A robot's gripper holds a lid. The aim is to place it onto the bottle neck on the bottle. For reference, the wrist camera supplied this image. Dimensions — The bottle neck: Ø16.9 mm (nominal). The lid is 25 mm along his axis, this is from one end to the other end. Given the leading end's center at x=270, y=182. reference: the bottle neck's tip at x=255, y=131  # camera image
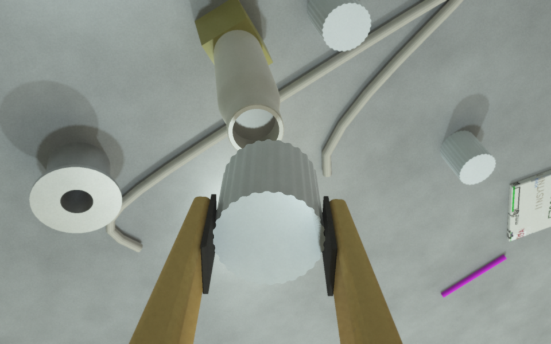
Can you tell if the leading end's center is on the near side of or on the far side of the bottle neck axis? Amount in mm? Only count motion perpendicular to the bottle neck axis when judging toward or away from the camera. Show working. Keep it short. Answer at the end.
Leading end at x=270, y=182, bottle neck at x=255, y=131
Gap along the axis ≈ 30.4 mm
Pushed straight on, it lands at x=258, y=133
Its miss has a component of 3.0 px to the far side
Scale that way ≈ 3.11 px/mm
Offset = 3.0 / 3.11 = 1.0 mm
So: far side, 1.0 mm

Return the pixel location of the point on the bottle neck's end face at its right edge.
x=283, y=124

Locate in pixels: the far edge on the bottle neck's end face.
x=261, y=156

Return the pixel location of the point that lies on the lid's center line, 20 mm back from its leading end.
x=269, y=227

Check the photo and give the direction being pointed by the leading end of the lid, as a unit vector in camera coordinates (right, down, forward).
[0.00, -0.46, 0.89]

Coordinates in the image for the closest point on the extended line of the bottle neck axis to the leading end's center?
x=267, y=179
